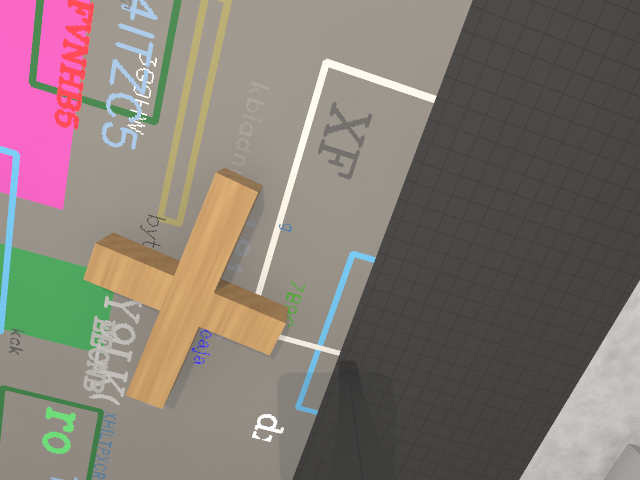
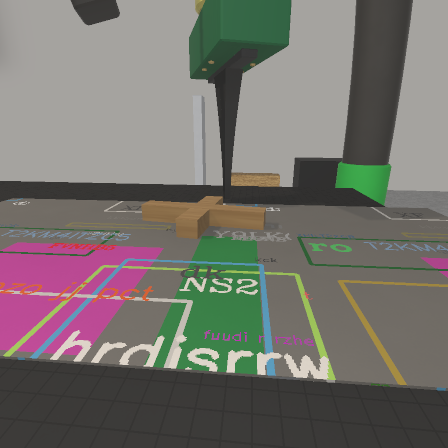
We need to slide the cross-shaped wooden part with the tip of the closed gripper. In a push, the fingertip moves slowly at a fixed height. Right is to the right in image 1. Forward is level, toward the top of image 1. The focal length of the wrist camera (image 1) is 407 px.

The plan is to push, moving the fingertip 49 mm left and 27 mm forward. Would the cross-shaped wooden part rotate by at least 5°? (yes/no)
no
